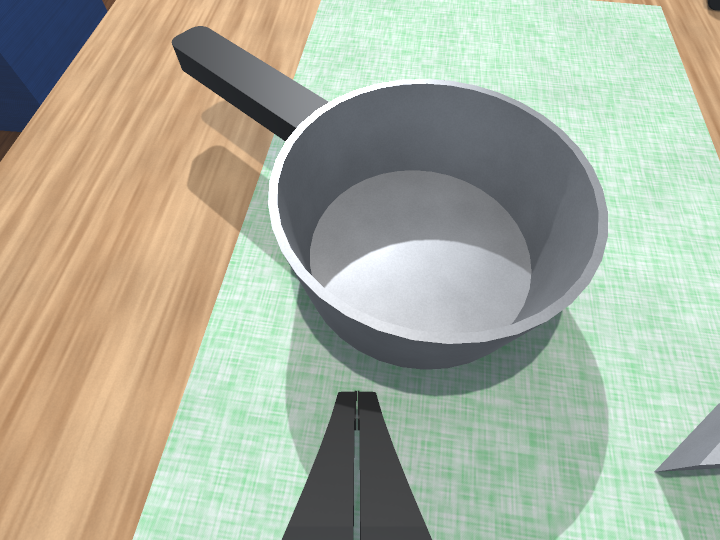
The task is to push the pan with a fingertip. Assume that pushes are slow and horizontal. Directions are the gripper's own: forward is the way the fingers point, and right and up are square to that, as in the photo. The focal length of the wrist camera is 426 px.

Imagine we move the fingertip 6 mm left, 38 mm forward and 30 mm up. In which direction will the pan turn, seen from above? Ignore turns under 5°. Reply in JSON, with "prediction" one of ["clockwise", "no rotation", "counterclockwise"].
{"prediction": "clockwise"}
